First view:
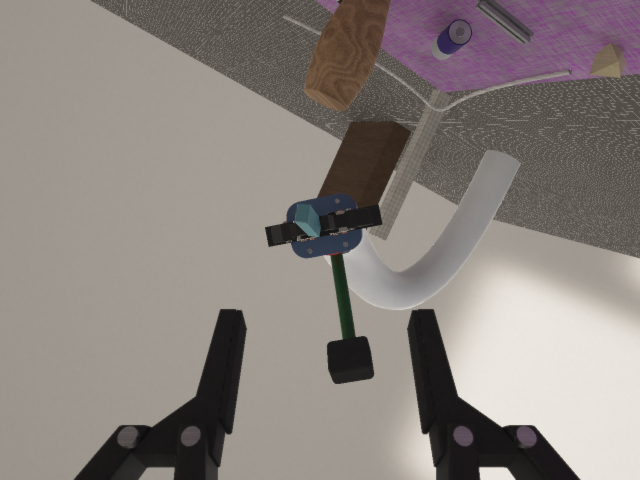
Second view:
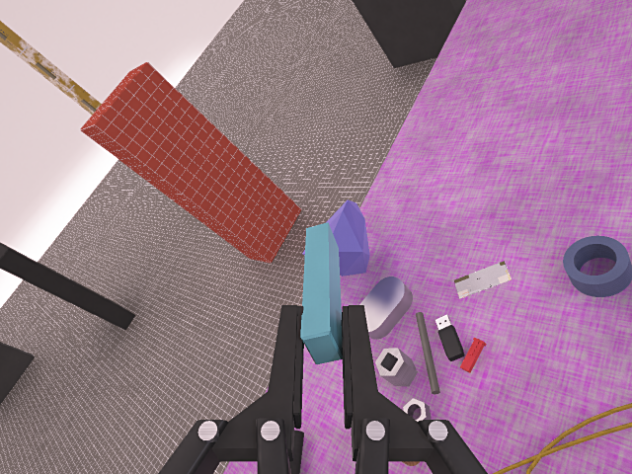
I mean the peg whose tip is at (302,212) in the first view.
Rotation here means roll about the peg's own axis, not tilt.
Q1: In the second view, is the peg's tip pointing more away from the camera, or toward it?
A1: away
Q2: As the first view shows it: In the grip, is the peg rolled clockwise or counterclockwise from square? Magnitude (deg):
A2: 19° clockwise
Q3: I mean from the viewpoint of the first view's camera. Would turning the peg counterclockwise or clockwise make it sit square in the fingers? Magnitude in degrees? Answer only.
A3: 19° counterclockwise
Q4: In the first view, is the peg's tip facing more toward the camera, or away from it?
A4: toward
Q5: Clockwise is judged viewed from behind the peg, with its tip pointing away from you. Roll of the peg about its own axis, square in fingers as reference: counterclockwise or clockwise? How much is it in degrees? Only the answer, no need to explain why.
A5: 19° counterclockwise
